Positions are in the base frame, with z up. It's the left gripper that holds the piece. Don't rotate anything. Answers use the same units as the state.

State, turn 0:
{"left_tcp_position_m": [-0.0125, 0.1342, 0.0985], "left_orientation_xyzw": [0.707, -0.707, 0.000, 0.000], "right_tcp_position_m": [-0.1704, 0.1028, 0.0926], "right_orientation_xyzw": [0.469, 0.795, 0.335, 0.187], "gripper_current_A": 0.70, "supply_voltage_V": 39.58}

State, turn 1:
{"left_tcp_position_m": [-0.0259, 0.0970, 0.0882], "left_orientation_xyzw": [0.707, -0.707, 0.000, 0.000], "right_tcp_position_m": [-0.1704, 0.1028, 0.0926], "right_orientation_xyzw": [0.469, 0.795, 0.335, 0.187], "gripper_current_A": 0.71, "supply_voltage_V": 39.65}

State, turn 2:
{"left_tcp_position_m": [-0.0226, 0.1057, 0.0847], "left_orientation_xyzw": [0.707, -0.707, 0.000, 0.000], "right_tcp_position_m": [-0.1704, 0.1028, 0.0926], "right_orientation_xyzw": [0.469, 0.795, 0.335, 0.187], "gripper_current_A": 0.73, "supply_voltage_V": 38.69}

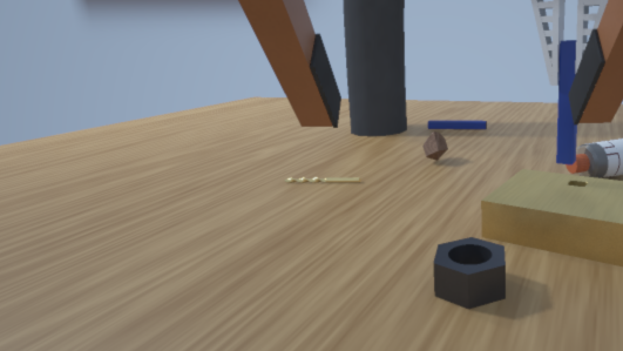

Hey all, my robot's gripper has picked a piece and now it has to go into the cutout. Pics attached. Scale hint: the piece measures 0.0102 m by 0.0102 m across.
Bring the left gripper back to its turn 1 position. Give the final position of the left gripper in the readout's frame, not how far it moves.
[-0.0259, 0.0970, 0.0882]
